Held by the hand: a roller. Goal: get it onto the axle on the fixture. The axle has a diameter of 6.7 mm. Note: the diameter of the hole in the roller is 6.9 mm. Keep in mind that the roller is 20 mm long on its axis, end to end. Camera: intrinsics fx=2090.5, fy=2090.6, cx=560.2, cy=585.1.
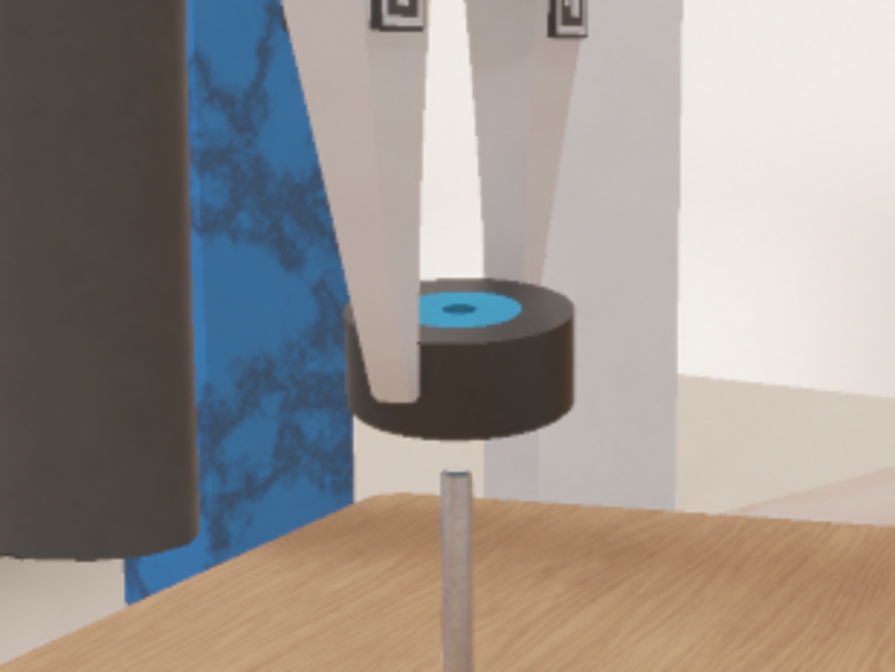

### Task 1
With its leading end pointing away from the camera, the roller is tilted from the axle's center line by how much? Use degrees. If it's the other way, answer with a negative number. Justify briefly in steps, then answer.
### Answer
If it were straight, the roller would be seen about 81° from end-on
It's seen about 71° from end-on
Its top leans 81 - 71 = 10° towards the camera, so its leading end points away from the camera
=> +10

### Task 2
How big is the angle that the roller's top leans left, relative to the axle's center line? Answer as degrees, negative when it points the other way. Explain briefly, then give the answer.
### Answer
Leading end at (461, 403)
10 mm back along its center line: (460, 356)
If it were straight, that would be at (461, 354)
The difference has a component of 0.6 px left
At about 4.97 px/mm, that's 0.6 / 4.97 = 0.1 mm
Its top leans asin(0.1 / 10) = 1° that way, so its leading end points right
=> +1

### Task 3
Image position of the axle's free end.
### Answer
(456, 469)

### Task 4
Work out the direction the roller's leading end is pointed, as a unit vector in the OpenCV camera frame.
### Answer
[0.00, 0.91, 0.41]

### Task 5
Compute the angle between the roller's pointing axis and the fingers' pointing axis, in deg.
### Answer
10 degrees

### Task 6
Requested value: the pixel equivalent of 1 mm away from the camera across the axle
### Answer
0.9

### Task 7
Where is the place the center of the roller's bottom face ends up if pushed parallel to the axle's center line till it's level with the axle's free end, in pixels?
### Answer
(462, 470)

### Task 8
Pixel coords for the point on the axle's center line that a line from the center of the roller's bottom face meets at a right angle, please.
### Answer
(455, 403)

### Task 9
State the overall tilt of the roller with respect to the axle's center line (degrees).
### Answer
10 degrees
